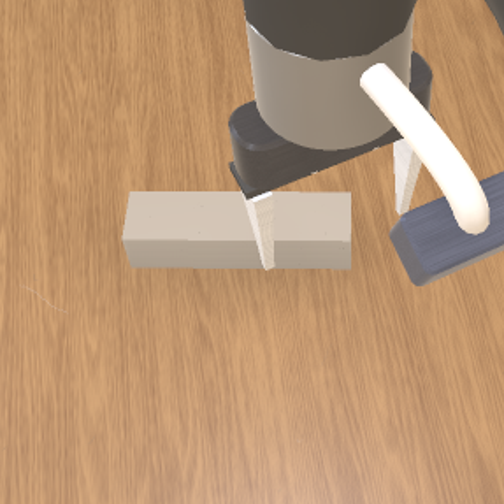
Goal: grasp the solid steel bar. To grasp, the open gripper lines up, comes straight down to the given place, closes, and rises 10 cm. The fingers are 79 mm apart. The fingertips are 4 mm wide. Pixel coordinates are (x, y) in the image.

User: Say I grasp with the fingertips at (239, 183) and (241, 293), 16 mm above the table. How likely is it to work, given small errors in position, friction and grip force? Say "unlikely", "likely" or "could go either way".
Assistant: likely
